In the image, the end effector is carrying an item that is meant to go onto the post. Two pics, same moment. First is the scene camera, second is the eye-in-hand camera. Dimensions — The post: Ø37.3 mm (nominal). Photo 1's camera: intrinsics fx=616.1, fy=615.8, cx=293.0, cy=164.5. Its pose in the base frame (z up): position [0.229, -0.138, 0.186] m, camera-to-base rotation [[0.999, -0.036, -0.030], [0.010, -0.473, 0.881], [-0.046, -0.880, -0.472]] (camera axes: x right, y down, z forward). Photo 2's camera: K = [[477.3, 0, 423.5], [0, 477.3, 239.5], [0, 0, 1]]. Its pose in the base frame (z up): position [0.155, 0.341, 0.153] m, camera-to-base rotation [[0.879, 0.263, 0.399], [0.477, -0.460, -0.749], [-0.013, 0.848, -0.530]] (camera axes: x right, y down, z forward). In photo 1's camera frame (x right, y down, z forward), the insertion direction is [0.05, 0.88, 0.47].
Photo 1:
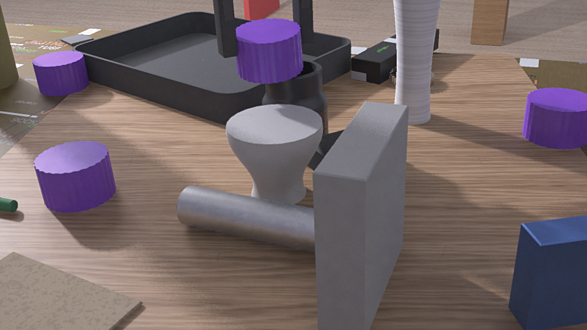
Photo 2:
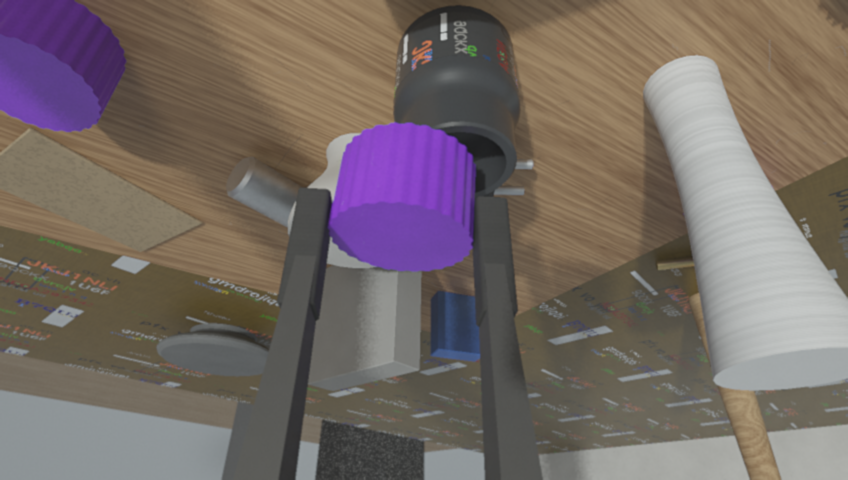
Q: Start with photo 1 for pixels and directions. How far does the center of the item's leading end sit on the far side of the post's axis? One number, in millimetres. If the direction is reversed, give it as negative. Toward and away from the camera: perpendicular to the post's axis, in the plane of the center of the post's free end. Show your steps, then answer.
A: Photo 1: leading end at (270, 69), post at (293, 68)
Photo 2: leading end at (408, 168), post at (458, 166)
Let g be the gap along the axis, d the offset away from photo 1's camera, and s the offset to the right in photo 1
s ≈ -14.6 mm
In photo 1 it looks 0.0 mm out along the axis: 0.94 g + 0.33 d + 0.01 s = 0.0
In photo 2 it looks 0.0 mm out along the axis: 0.76 g - 0.56 d + 0.33 s = 0.0
Solving: g = 2.2 mm, d = -5.7 mm
Final answer: -5.7
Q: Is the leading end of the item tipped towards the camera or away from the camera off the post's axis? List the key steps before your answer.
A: If it were straight, the item would be seen about 71° from end-on
It's seen about 66° from end-on
Its rear end leans 71 - 66 = 5° towards the camera, so its leading end points away from the camera
Final answer: away
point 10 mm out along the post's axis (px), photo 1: (292, 53)
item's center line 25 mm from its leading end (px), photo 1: (266, 31)
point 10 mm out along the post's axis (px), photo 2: (458, 191)
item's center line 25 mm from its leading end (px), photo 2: (400, 238)
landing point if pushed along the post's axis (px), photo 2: (409, 163)
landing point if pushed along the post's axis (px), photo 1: (270, 72)
